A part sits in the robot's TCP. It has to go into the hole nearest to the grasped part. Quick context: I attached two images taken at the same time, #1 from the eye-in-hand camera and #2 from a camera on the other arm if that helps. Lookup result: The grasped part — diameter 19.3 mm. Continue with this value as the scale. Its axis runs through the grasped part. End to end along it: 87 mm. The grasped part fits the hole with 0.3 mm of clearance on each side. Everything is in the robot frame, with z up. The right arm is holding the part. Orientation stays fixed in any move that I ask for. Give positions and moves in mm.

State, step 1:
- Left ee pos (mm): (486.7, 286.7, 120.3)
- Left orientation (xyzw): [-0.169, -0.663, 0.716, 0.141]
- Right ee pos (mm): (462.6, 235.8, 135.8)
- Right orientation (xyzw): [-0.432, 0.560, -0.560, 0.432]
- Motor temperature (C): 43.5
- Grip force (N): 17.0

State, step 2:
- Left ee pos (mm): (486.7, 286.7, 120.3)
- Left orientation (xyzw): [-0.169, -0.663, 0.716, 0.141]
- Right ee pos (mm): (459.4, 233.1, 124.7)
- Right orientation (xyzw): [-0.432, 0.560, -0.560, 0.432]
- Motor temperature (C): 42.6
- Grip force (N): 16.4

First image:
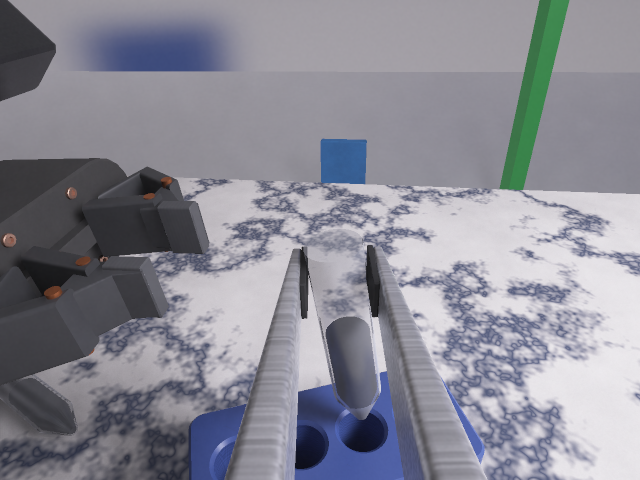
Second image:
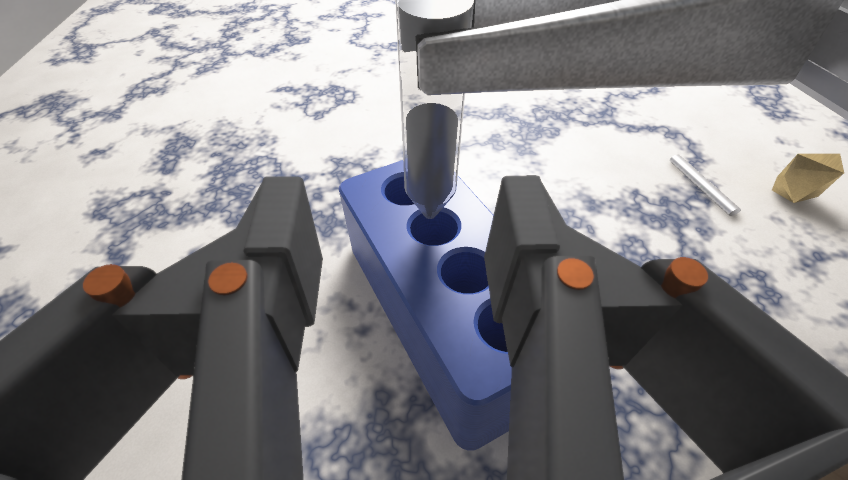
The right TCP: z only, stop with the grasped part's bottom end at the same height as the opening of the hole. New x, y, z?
(459.4, 233.1, 117.9)
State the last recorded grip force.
16.4 N
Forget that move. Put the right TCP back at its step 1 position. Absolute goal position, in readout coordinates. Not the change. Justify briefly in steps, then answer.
Now at (459.4, 233.1, 124.7)
Move by (3.2, 2.7, 11.1)
x: 459.4 + 3.2 = 462.6
y: 233.1 + 2.7 = 235.8
z: 124.7 + 11.1 = 135.8
=> (462.6, 235.8, 135.8)
